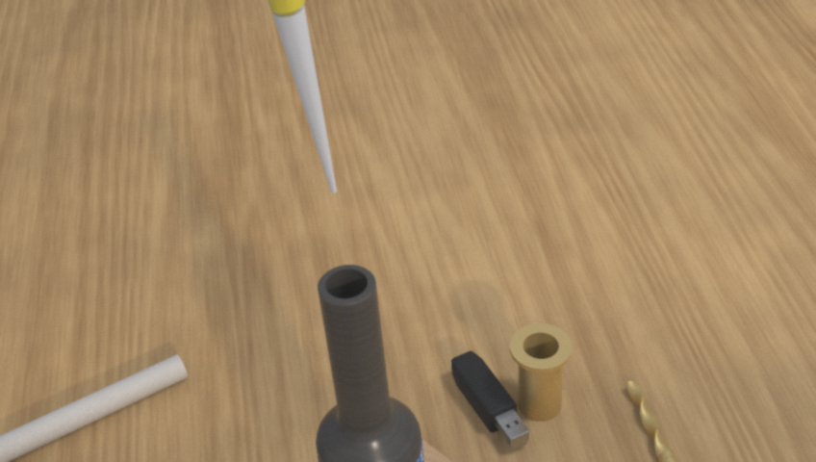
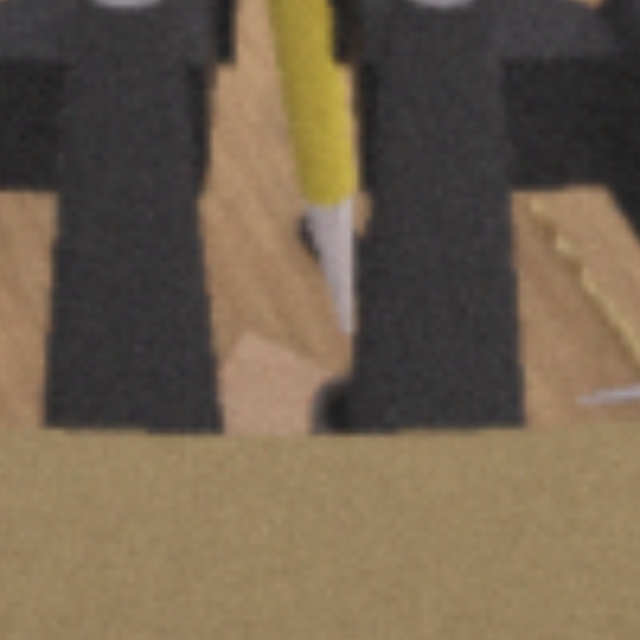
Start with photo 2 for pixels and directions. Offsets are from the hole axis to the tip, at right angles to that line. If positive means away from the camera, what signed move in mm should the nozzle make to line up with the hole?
-4.0 mm
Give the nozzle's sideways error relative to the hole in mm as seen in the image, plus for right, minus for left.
-2.2 mm
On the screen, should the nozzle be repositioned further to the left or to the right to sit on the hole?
It should be repositioned further to the right.
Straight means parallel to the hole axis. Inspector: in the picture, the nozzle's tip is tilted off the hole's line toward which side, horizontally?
Right
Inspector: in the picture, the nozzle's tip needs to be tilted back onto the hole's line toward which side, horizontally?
Left
